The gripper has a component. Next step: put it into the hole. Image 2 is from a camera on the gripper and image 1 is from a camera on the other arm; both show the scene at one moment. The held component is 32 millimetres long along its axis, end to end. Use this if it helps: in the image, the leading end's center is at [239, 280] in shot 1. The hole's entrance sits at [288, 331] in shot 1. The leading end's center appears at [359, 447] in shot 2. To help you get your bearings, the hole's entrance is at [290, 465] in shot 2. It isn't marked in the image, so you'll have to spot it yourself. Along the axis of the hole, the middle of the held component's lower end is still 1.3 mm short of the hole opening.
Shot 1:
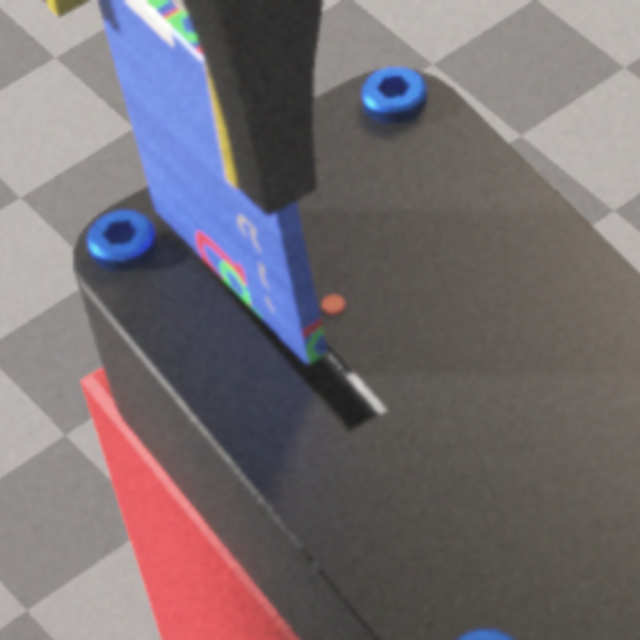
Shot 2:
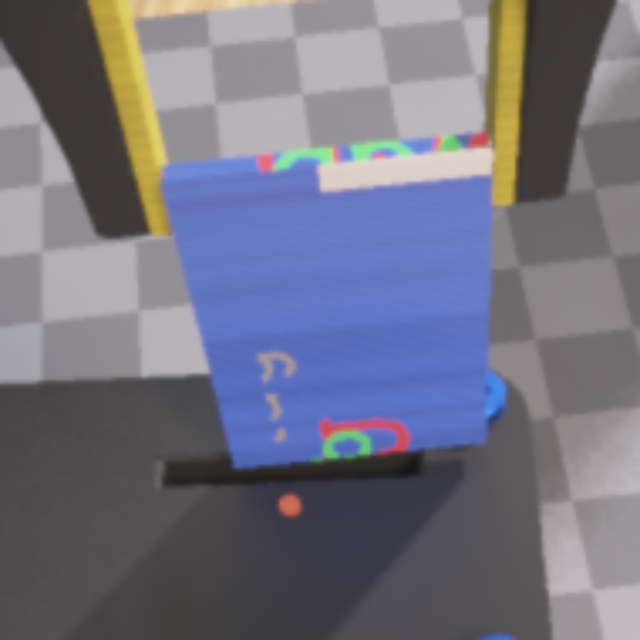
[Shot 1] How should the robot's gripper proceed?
Roll the component 3° clockwise, as seen from its rear end. Move the component 3 mm right and 6 mm closer to the camera. Then push it straight in.
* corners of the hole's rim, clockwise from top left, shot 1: [202, 257], [230, 242], [379, 410], [350, 426]
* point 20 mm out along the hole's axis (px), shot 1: [257, 173]
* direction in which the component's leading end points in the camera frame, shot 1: [0.06, 0.51, 0.86]
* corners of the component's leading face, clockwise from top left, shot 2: [234, 452], [483, 426], [485, 443], [235, 469]
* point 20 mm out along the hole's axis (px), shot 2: [263, 312]
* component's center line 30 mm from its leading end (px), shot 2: [328, 179]
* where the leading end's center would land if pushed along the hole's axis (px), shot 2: [360, 456]
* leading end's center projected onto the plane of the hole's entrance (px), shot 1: [241, 290]
